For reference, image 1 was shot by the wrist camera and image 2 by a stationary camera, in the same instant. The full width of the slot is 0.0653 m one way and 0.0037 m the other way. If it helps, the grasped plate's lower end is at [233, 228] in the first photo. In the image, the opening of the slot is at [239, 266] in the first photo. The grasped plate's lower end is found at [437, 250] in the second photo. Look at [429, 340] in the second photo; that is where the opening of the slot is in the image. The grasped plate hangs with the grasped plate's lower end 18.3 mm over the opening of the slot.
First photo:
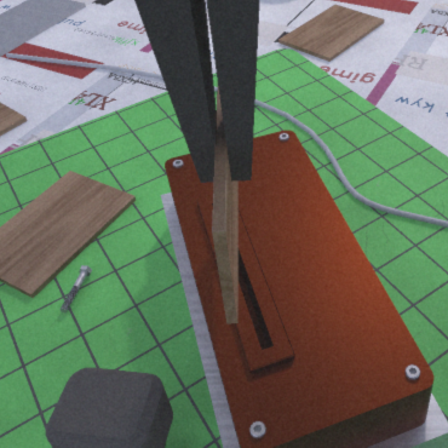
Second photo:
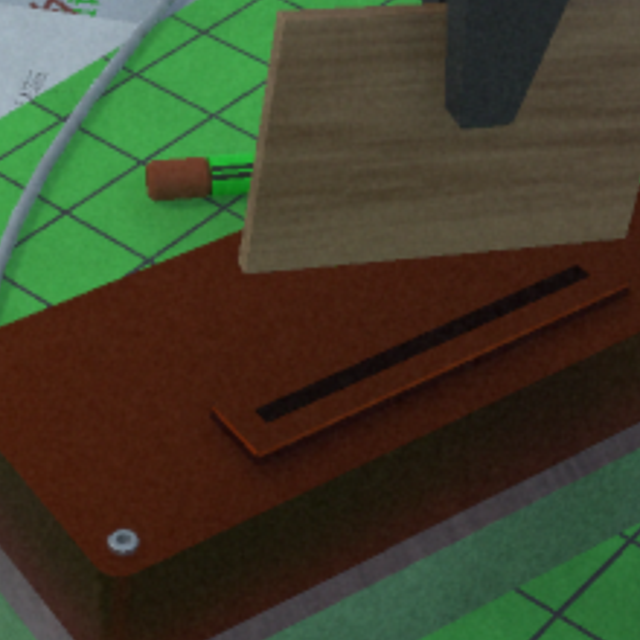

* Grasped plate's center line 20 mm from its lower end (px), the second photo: [460, 141]
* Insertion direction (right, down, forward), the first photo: [0.04, 0.76, 0.64]
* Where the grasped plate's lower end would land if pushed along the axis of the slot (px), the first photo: [239, 266]
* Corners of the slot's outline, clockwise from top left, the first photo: [211, 203], [221, 201], [273, 346], [261, 350]
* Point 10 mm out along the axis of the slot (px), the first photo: [235, 246]
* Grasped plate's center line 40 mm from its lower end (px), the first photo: [222, 138]
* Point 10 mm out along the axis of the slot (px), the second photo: [434, 292]
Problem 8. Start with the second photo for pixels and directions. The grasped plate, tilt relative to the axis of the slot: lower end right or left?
Left
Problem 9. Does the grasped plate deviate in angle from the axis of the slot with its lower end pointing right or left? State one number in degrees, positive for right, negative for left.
-5
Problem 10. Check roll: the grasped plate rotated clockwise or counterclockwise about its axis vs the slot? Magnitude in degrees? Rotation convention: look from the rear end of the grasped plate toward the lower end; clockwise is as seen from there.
Clockwise, 15 degrees
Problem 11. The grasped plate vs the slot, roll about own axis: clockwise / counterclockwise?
Clockwise
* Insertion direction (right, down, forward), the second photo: [-0.05, 0.79, 0.61]
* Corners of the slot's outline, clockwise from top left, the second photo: [253, 409], [577, 263], [591, 275], [266, 423]
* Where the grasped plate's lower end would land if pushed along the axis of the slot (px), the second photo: [428, 339]
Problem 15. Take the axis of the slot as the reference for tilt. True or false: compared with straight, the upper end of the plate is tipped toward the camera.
False
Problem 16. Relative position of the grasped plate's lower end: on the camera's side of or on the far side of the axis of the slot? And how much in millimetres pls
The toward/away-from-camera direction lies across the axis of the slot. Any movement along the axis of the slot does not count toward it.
Far side, 0.1 mm
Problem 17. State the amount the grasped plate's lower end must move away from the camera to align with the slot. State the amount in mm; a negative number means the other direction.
-0.1
